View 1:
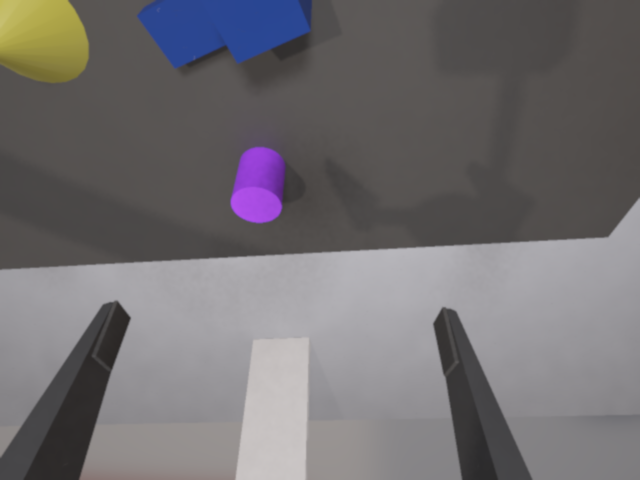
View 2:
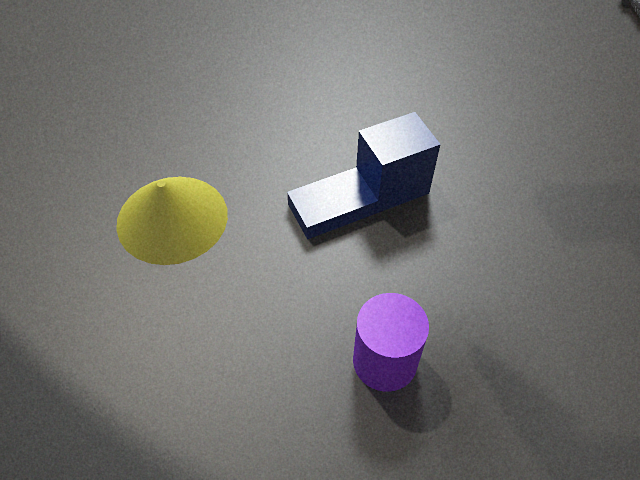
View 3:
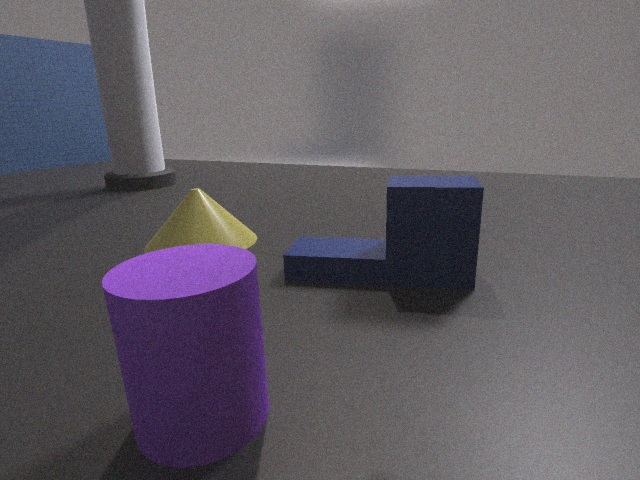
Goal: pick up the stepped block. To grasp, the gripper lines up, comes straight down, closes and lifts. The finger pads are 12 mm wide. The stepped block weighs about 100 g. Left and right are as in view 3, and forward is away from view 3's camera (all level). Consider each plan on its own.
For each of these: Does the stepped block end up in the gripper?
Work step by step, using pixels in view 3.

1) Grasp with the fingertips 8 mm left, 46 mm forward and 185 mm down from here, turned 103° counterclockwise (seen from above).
Open fingertips: (373, 284) and (420, 222)
Their height above the table: 17 mm
Way in: clear.
The fingers overlap it by 36 mm from their tips.
Width at the pads: 37 mm
Once gripped, the pads press on it about 5° from head-on.
Weight: about 100 g
Center of mass: (405, 237), 2 mm horizontally from the middle of where it's gripped
The pads can hold that.
Answer: Yes

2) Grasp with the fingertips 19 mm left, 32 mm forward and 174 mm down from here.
Open fingertips: (304, 221) and (496, 254)
Their height above the table: 29 mm
Way in: clear.
The fingers overlap it by 25 mm from their tips.
They only catch its edge, so the first finger pushes it aside.
Answer: No

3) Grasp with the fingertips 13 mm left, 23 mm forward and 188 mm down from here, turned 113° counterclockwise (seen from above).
Open fingertips: (392, 321) and (405, 236)
Their height above the table: 14 mm
Way in: clear.
The fingers overlap it by 40 mm from their tips.
Width at the pads: 34 mm
Once gripped, the pads press on it head-on.
Weight: about 100 g
Center of mass: (405, 237), 1 mm horizontally from the middle of where it's gripped
The pads can hold that.
Answer: Yes

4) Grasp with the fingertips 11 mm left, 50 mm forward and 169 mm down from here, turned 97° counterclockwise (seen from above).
Open fingertips: (354, 245) and (423, 197)
Their height above the table: 34 mm
Way in: clear.
The fingers overlap it by 20 mm from their tips.
Width at the pads: 37 mm
Once gripped, the pads press on it about 10° from head-on.
Weight: about 100 g
Center of mass: (405, 237), 6 mm horizontally from the middle of where it's gripped
The pads can hold that.
Answer: Yes

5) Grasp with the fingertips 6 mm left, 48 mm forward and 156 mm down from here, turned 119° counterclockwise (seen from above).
Open fingertips: (415, 220) and (401, 177)
Their height above the table: 47 mm
Way in: clear.
The fingers overlap it by 7 mm from their tips.
Width at the pads: 35 mm
Once gripped, the pads press on it about 5° from head-on.
Weight: about 100 g
Center of mass: (405, 237), 0 mm horizontally from the middle of where it's gripped
The pads can hold that.
Answer: Yes
